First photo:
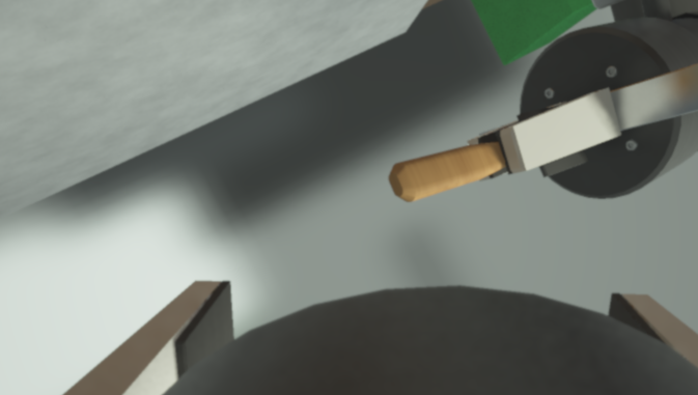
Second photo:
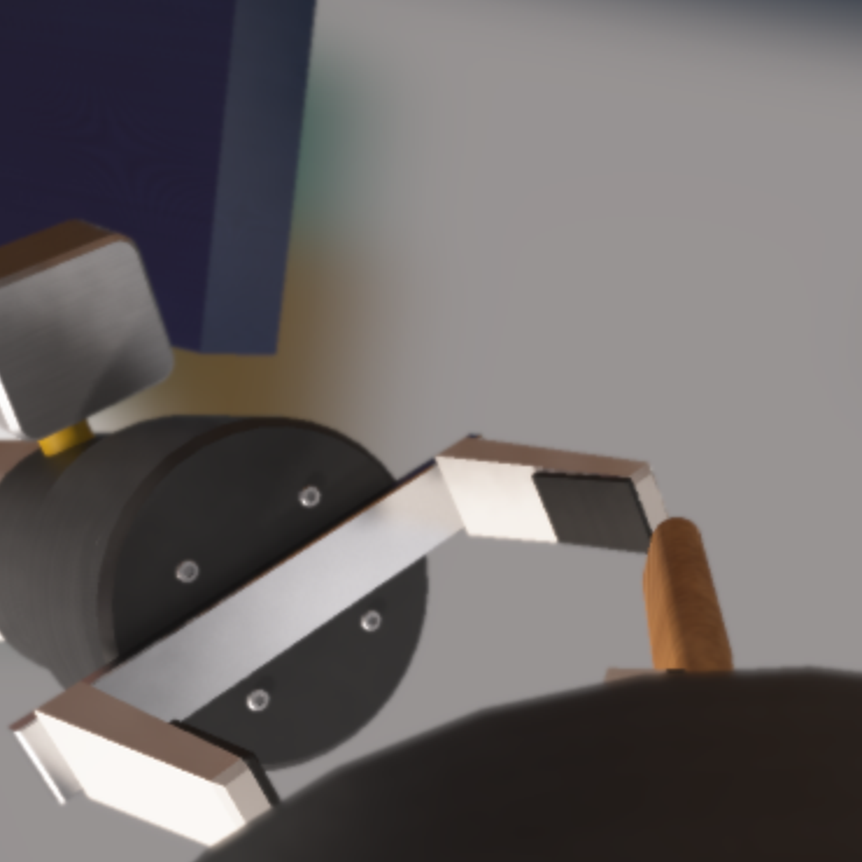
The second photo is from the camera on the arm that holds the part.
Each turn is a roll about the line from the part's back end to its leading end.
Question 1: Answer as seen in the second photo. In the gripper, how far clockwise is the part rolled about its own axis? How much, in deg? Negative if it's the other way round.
11
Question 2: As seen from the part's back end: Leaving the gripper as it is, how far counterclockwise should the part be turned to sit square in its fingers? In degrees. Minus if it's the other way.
11
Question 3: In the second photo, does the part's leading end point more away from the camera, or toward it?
Away
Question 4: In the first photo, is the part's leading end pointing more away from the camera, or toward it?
Toward
